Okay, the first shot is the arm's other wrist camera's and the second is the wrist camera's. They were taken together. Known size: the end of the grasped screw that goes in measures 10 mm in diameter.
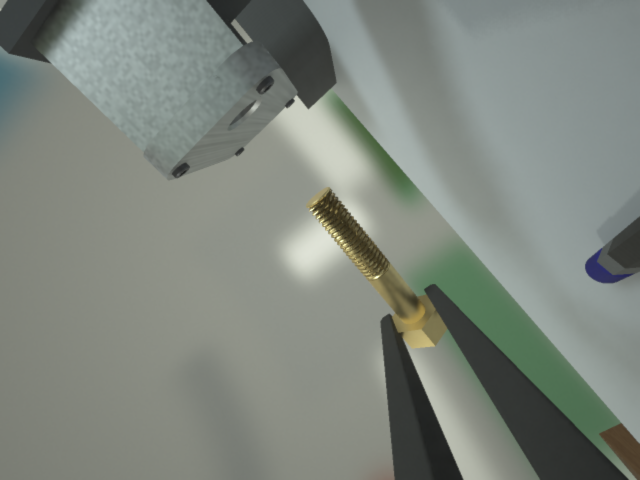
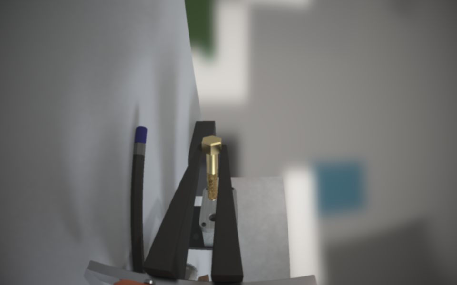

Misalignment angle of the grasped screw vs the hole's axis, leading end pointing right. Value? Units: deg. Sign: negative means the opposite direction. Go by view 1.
1.9
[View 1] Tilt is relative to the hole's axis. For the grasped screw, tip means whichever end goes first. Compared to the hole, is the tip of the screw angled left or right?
Right.
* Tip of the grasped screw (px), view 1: [317, 196]
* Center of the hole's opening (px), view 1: [244, 114]
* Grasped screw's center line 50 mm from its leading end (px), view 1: [405, 304]
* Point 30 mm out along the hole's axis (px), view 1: [314, 193]
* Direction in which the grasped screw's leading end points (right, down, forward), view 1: [-0.63, -0.73, -0.26]
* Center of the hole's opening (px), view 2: [213, 217]
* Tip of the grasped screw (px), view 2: [212, 197]
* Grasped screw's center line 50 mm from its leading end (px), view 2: [211, 154]
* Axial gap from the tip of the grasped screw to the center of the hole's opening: 3.11 cm
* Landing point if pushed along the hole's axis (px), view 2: [213, 217]
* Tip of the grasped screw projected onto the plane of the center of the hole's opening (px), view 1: [245, 114]
